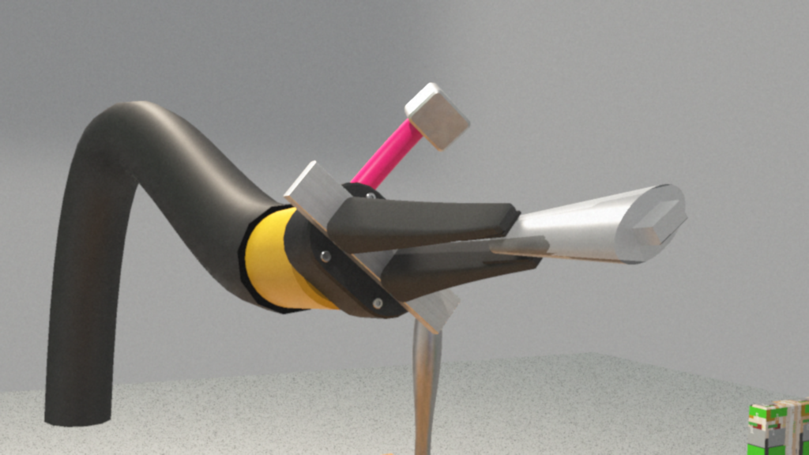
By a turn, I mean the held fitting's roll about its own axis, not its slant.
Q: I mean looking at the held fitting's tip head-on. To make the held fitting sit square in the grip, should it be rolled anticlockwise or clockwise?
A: anticlockwise
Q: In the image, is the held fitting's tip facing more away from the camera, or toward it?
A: toward
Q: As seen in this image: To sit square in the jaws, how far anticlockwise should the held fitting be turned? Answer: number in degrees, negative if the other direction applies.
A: +15
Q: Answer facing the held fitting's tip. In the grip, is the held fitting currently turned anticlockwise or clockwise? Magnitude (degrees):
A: clockwise, 15°
